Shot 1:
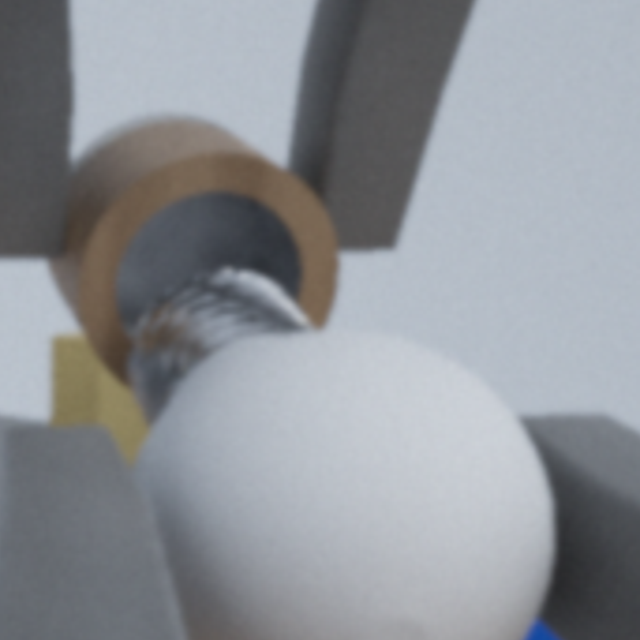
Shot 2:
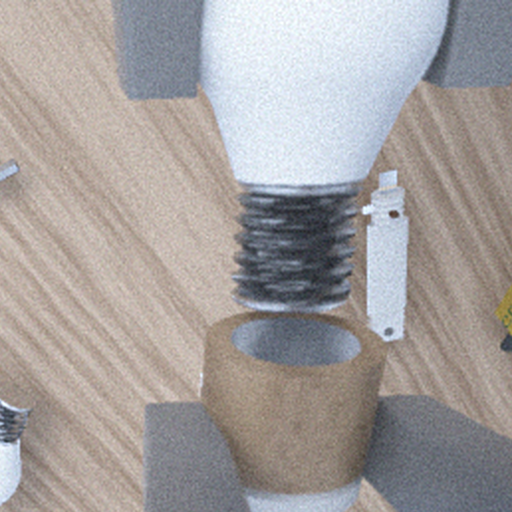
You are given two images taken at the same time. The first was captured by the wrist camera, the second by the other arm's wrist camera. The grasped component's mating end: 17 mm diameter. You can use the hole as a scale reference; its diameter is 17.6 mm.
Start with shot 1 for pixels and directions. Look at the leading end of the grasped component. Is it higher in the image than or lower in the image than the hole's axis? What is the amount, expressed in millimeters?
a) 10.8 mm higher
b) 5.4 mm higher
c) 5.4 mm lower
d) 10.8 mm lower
c
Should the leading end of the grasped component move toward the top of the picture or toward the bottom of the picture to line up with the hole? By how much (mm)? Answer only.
5.4 mm up
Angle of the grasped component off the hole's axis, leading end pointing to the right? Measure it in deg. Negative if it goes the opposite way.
-1
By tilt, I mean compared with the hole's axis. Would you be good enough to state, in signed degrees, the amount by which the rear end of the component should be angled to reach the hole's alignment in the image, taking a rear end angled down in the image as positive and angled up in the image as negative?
-6°
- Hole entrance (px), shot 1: (208, 284)
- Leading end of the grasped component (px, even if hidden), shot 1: (213, 352)
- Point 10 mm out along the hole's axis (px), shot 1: (235, 312)
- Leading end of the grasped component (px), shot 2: (288, 299)
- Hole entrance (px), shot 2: (294, 340)
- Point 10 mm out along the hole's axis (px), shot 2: (304, 272)
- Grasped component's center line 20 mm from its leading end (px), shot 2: (301, 152)
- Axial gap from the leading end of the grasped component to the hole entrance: 4.2 mm
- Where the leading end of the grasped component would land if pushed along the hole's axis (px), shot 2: (284, 326)
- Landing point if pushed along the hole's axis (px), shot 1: (203, 339)
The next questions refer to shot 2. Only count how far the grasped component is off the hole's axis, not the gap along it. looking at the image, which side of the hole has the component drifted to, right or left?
left
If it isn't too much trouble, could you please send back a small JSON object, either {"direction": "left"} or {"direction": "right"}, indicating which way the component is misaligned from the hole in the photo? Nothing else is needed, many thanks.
{"direction": "left"}
